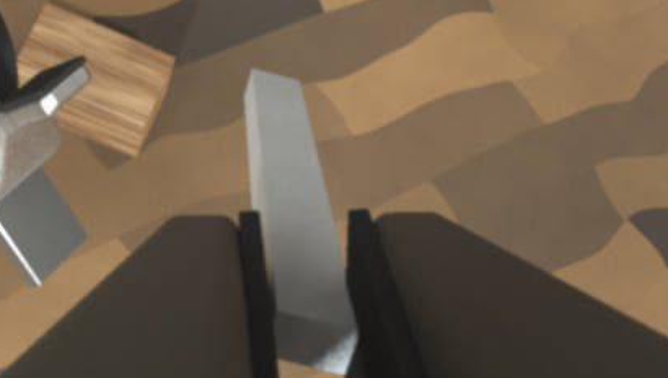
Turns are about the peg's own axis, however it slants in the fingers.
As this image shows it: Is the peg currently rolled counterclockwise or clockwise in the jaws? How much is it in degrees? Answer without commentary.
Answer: Clockwise, 15 degrees
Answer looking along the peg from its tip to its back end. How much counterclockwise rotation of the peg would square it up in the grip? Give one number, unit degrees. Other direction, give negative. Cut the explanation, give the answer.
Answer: -15
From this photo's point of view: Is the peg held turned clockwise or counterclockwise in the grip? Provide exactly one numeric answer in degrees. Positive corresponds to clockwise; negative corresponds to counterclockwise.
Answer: 15
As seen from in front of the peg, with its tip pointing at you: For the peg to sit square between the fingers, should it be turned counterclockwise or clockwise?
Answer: Clockwise
